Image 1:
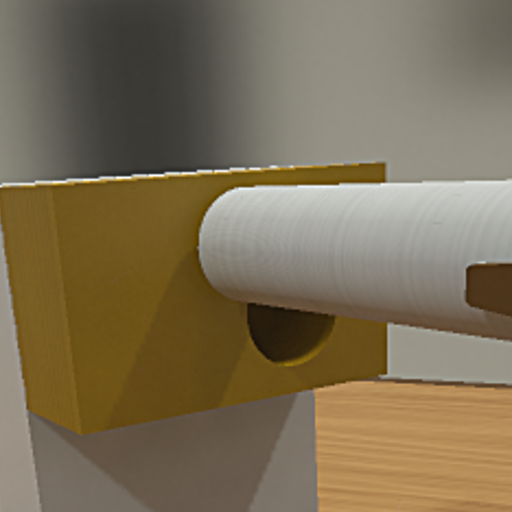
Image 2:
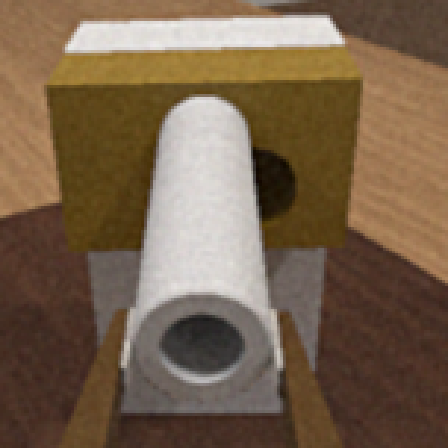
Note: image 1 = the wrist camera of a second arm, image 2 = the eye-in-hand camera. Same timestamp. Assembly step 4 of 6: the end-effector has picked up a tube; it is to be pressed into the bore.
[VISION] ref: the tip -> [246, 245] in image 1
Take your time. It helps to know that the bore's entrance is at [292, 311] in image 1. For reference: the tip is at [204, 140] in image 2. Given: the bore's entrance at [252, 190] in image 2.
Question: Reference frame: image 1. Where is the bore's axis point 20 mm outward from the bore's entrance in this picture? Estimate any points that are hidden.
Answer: [347, 319]
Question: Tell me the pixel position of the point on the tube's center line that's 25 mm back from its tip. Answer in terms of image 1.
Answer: [316, 249]
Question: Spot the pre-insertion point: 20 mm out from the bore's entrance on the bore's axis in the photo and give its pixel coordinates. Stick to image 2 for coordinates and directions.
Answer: [256, 223]
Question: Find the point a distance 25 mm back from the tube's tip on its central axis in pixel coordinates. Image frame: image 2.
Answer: [203, 180]
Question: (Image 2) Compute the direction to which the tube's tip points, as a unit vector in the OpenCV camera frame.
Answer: [0.03, -0.58, 0.82]
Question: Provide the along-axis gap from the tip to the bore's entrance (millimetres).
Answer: 2.8
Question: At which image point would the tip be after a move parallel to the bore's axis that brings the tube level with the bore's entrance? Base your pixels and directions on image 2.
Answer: [204, 136]
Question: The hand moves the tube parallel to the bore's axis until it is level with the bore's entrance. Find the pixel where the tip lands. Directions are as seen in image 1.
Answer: [239, 244]
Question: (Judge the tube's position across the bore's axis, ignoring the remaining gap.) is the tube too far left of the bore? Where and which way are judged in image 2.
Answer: yes
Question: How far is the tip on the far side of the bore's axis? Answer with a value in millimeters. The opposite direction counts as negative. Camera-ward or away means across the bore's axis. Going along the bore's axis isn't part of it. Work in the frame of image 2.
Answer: -16.2
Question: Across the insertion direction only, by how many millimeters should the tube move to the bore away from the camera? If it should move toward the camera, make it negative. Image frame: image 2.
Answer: +16.2 mm
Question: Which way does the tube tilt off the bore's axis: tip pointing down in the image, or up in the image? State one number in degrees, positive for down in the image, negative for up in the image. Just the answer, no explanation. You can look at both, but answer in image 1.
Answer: 0
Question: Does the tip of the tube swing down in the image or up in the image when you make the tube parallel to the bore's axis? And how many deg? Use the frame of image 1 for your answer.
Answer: 0°
